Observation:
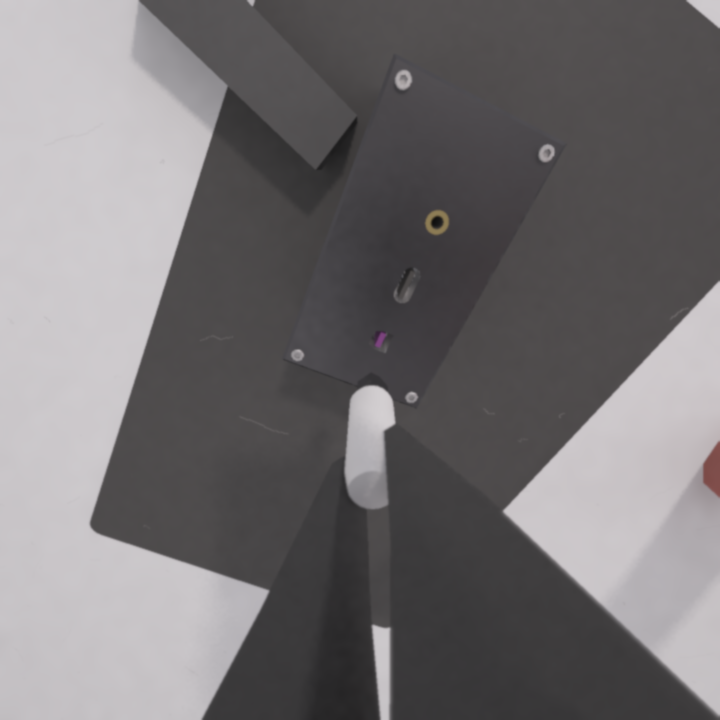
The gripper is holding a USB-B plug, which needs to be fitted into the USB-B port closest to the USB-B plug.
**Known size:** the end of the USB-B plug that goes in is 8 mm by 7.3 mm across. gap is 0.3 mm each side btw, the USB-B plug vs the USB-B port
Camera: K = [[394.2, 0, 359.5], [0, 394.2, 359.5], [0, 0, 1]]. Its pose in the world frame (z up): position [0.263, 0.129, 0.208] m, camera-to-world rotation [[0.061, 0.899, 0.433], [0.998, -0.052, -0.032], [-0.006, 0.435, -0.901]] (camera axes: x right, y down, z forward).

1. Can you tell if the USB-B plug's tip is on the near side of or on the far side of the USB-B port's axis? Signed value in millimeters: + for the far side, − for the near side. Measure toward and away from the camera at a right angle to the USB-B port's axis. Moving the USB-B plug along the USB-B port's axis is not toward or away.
0.7
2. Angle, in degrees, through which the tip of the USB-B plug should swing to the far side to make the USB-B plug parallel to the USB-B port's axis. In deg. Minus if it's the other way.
-0.7
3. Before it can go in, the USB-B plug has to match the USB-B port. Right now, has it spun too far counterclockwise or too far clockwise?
clockwise
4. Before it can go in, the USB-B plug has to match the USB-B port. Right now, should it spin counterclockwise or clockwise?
counterclockwise
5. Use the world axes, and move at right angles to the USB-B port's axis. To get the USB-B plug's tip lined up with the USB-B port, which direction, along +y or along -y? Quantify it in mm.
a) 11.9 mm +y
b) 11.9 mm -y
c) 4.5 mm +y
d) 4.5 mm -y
c
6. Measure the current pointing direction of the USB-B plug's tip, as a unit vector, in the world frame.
[0.01, 0.01, -1.00]
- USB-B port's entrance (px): (380, 340)
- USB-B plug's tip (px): (371, 384)
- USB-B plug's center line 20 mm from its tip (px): (371, 418)
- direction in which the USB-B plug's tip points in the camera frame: [0.02, -0.42, 0.91]
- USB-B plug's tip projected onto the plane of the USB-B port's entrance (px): (369, 343)
